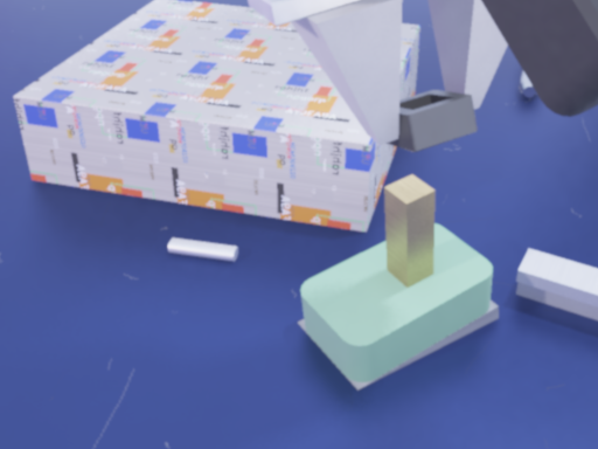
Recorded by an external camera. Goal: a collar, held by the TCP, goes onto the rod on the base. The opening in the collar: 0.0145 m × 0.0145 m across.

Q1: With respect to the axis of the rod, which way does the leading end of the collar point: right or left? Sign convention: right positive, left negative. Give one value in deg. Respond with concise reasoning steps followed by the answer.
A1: Leading end at [428, 136]
10 mm back along its center line: [422, 105]
If it were straight, that would be at [428, 108]
The difference has a component of 5.8 px left
At about 3.31 px/mm, that's 5.8 / 3.31 = 1.8 mm
Its rear end leans asin(1.8 / 10) = 10° that way, so its leading end points right
=> 10
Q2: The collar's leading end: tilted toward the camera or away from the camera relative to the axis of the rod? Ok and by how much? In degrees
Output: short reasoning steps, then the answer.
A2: Leading end at [428, 136]
10 mm back along its center line: [422, 105]
If it were straight, that would be at [428, 108]
The difference has a component of 4.7 px away from the camera
At about 1.62 px/mm, that's 4.7 / 1.62 = 2.9 mm
Its rear end leans asin(2.9 / 10) = 17° that way, so its leading end points toward the camera
=> toward, 17°
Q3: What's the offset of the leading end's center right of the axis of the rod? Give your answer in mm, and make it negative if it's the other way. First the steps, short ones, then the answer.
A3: Leading end at [428, 136], rod at [409, 188]
Gap along the axis ≈ 25.4 mm
Pushed straight on, it lands at [427, 202]
Its miss has a component of 17.9 px right
Scale that way ≈ 3.01 px/mm
Offset = 17.9 / 3.01 = 5.9 mm
=> 5.9
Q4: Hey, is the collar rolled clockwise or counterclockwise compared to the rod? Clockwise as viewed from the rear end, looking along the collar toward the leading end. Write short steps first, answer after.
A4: Across its leading end, its midline runs from [396, 147] to [458, 127]
Matched to the rod, that would run from [399, 147] to [455, 126]
So it's rolled about 7° clockwise
=> clockwise
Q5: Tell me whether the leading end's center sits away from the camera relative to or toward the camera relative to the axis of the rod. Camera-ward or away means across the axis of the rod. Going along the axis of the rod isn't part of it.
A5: toward
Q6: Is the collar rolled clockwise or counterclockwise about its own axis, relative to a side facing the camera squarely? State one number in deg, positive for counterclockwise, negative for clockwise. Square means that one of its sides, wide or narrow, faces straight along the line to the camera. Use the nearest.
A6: 28
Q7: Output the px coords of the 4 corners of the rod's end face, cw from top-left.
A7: [384, 187], [412, 174], [435, 190], [406, 203]
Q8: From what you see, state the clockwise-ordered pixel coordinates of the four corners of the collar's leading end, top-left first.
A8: [379, 142], [439, 123], [479, 131], [414, 152]
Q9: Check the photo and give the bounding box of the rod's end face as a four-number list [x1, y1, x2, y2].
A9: [384, 174, 435, 203]
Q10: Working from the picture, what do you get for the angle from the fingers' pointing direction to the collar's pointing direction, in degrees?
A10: 17°
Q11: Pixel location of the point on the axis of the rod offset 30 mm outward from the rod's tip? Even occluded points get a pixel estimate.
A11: [408, 111]
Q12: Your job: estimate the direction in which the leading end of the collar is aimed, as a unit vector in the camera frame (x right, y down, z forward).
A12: [0.20, 0.94, 0.28]
